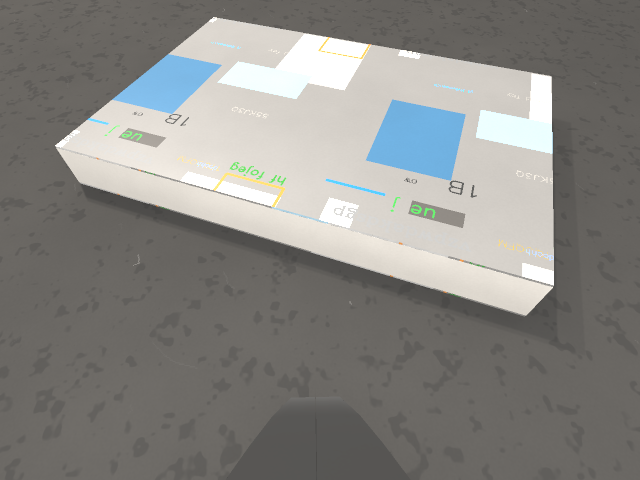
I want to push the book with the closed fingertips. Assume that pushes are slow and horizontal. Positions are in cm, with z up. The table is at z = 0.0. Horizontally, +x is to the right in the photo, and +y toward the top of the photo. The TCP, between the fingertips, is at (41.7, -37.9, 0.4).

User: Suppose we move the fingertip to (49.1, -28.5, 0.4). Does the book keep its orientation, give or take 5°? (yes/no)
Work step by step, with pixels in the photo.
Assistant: The push goes from (315, 403) to (484, 177).
In the photo, it goes mostly up.
The center of mass is at (327, 127). Projected to the push's height, it's at (327, 137).
The push's line passes right of the center of mass.
Pushing up, right of the center of mass, turns it counterclockwise.
Answer: no
